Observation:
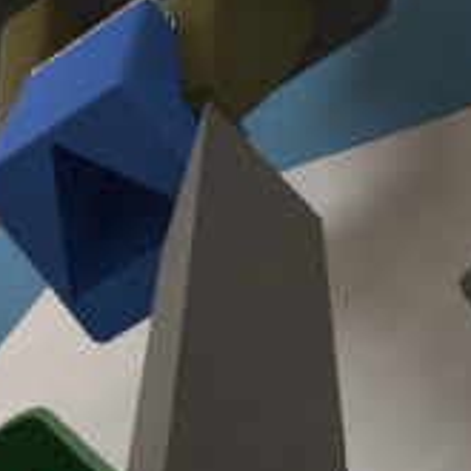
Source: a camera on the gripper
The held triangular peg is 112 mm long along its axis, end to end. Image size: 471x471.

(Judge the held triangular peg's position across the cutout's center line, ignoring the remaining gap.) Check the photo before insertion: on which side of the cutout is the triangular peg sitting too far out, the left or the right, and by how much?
The right, 17.5 mm

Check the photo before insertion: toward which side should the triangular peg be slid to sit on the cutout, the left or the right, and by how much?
The left, 17.5 mm

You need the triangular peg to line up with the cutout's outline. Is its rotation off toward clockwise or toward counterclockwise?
It's off toward clockwise.

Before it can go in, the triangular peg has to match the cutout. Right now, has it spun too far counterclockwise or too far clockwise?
clockwise

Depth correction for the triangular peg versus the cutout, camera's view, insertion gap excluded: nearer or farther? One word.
farther

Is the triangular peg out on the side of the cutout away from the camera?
No

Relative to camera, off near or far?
Near
